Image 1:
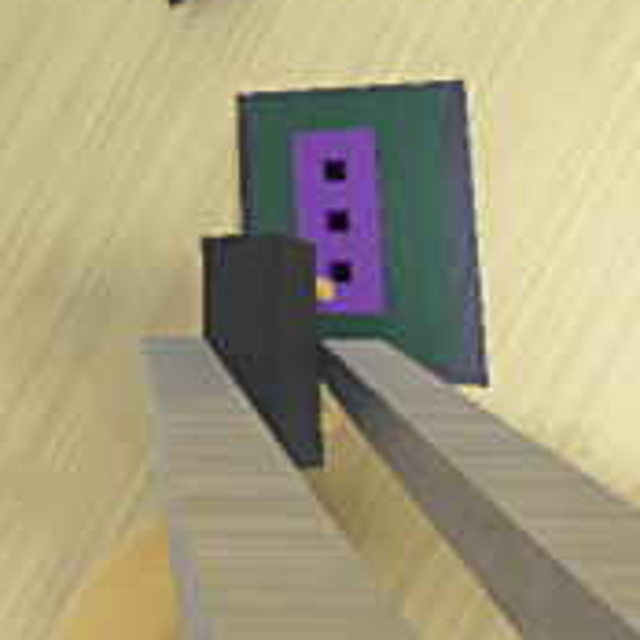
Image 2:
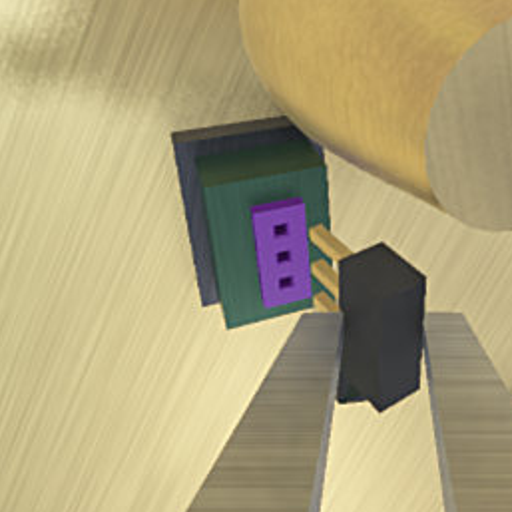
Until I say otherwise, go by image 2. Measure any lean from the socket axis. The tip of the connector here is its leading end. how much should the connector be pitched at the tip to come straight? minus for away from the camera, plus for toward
-7°

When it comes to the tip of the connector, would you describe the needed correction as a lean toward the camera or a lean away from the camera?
Away

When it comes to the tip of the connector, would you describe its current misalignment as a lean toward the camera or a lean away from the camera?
Toward

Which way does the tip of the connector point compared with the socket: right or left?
Left

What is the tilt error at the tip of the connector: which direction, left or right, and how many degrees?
Left, 13°

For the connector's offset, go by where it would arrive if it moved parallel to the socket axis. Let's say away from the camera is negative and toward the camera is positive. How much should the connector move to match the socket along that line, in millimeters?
-18.8 mm

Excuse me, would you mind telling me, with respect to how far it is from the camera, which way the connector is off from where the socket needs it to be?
Too near the camera
